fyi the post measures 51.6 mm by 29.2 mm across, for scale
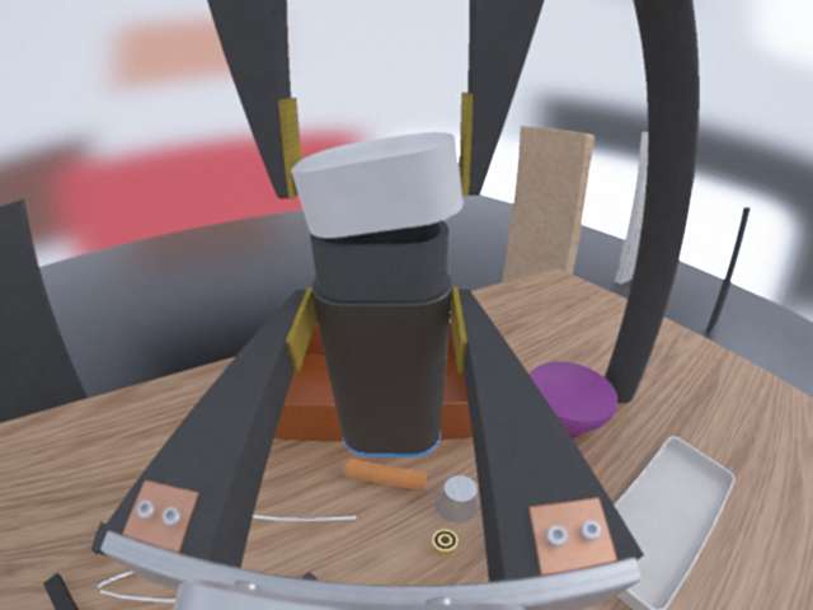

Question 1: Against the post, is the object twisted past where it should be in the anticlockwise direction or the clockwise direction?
clockwise
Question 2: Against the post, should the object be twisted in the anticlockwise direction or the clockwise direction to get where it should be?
anticlockwise
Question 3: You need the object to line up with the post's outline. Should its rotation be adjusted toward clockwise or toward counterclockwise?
It should be adjusted toward counterclockwise.
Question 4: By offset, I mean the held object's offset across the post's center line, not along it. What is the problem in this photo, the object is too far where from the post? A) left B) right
B
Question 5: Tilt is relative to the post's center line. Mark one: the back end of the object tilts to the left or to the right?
left
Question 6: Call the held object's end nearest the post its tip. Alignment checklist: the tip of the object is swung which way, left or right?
right
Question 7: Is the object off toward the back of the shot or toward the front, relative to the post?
Toward the front
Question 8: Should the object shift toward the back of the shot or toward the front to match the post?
Toward the back
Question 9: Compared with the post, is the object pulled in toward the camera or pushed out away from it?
Pulled in
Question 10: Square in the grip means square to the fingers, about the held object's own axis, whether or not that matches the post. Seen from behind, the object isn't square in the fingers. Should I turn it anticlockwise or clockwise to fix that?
anticlockwise
